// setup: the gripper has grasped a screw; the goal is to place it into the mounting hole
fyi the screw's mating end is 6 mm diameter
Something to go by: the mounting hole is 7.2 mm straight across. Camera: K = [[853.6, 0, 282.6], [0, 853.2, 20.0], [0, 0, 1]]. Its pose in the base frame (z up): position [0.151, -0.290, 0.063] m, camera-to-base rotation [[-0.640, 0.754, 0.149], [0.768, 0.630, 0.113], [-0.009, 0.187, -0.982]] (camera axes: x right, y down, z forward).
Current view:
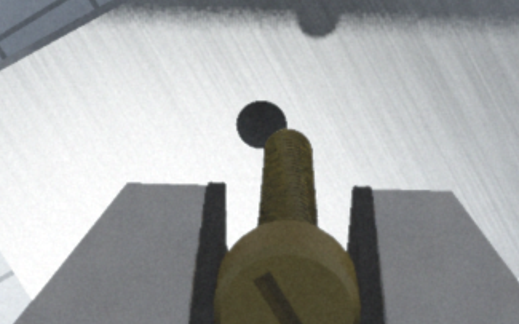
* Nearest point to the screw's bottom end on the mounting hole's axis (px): (256, 168)
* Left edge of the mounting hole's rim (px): (235, 123)
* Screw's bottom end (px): (288, 151)
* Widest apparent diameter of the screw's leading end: 49 px
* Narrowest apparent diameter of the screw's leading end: 46 px
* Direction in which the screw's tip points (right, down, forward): [0.01, -0.19, 0.98]

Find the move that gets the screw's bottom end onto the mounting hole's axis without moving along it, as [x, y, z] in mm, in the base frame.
[4.1, -1.5, 0.0]
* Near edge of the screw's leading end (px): (289, 127)

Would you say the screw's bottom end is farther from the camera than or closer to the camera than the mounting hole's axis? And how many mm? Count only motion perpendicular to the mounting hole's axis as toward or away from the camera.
Closer, 2.5 mm

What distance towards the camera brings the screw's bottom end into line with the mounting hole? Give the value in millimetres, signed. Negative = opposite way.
-2.5
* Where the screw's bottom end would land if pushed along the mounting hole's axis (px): (288, 109)

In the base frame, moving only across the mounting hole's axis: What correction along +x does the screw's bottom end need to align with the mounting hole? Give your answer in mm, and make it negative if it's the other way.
+4.1

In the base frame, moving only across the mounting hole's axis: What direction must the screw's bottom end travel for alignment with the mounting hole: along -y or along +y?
-y

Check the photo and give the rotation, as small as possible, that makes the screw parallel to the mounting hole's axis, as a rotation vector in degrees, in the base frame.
[0, 0, 0]
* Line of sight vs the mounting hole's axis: 18 deg

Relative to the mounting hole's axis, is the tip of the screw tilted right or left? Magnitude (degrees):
0 deg

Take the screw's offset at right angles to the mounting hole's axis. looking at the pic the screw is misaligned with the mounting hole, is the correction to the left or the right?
to the left

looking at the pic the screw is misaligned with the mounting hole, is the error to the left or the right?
to the right
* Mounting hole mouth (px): (261, 125)
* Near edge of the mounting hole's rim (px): (262, 100)
